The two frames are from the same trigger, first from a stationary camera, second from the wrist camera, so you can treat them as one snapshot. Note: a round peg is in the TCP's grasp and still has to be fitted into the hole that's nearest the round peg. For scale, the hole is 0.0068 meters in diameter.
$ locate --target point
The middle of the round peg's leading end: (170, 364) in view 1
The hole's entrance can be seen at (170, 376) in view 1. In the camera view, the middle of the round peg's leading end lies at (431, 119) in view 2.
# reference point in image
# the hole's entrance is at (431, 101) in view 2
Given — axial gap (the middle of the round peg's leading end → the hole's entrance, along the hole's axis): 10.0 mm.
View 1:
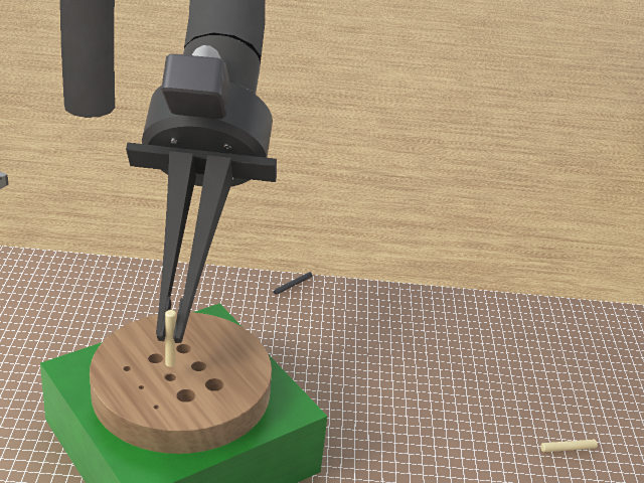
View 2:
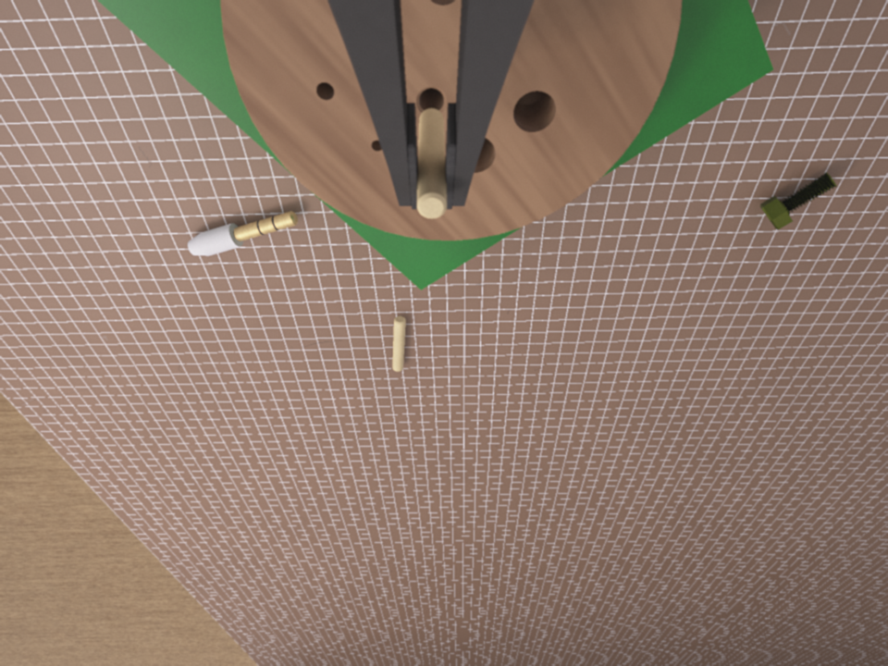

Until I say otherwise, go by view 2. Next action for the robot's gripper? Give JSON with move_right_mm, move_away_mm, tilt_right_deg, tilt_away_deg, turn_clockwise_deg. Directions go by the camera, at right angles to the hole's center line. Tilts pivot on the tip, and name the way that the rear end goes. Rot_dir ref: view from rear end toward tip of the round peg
{"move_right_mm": 0.0, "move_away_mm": 0.0, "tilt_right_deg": 0, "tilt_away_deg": 0, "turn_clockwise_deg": 0}
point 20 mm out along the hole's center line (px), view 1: (170, 351)
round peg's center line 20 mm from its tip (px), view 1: (170, 338)
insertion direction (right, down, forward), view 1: [-0.09, 0.83, 0.54]
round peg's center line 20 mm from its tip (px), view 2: (431, 159)
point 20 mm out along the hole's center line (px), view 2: (431, 138)
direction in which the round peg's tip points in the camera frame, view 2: [-0.01, -0.72, 0.69]
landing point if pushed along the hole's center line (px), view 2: (431, 101)
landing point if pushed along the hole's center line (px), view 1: (170, 376)
